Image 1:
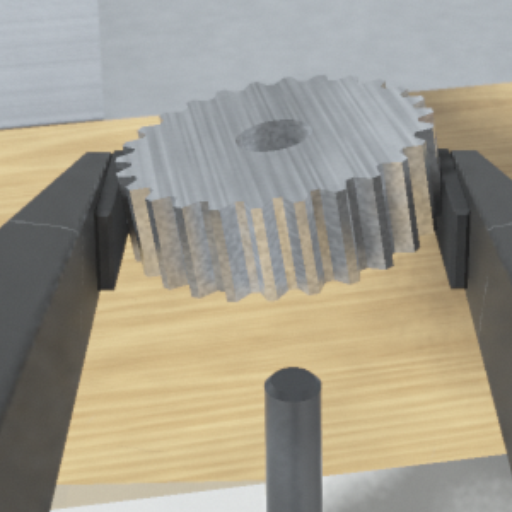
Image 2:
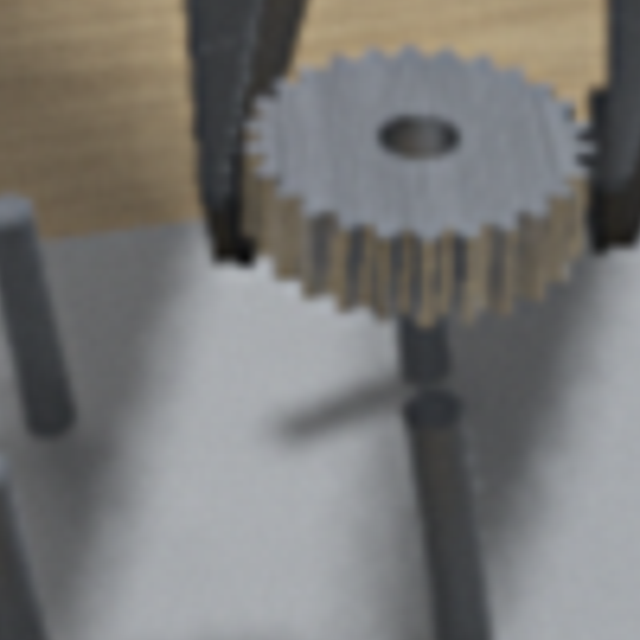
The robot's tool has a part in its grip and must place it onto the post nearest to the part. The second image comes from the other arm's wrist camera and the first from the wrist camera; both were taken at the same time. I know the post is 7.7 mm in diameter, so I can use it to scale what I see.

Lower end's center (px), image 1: (288, 218)
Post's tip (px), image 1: (292, 379)
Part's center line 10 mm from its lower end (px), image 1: (275, 146)
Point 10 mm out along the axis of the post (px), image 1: (292, 313)
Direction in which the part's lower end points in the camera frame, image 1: [0.16, 0.94, 0.30]
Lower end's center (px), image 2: (415, 219)
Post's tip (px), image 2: (432, 405)
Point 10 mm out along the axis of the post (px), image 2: (423, 337)
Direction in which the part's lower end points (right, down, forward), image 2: [-0.02, 0.88, 0.47]
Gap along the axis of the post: 24.9 mm
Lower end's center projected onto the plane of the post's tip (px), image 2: (438, 391)
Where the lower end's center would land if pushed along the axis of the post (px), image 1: (289, 390)
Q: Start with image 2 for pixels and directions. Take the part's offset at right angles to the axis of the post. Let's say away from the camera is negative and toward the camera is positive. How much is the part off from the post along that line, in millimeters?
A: -2.4 mm
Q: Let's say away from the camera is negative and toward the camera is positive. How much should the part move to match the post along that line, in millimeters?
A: +2.4 mm
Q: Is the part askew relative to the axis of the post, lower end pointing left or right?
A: Left
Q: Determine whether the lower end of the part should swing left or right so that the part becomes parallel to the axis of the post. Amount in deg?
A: Right, 8°
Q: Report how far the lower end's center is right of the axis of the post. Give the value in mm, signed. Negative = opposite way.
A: 0.8
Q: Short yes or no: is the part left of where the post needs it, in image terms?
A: No
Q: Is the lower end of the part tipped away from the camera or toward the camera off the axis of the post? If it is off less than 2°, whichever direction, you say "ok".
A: ok
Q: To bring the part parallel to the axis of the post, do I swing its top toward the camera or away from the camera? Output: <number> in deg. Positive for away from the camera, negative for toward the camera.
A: 1
